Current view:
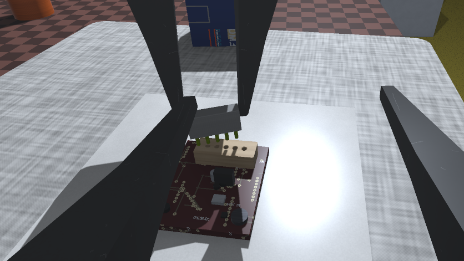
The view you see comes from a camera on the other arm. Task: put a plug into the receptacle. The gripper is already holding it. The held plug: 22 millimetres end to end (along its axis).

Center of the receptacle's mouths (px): (225, 147)
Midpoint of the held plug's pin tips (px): (217, 141)
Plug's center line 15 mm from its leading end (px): (213, 120)
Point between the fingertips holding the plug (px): (212, 116)
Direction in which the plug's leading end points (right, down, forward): [0.02, 0.75, 0.66]
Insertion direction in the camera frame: [0.00, 0.82, 0.57]
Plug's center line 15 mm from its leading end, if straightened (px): (214, 118)
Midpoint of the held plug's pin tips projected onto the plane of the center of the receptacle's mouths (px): (218, 147)

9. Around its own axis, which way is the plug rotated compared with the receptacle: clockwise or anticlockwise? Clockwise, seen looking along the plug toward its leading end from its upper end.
Anticlockwise

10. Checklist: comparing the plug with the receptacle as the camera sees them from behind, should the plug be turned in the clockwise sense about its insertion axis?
Yes

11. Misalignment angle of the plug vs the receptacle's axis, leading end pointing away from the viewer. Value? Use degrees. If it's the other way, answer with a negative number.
+5.7

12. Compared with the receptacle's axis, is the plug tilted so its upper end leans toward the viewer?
Yes

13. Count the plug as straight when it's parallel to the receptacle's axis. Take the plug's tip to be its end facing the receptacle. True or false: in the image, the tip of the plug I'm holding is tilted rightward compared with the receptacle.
True

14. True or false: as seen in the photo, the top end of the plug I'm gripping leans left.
True
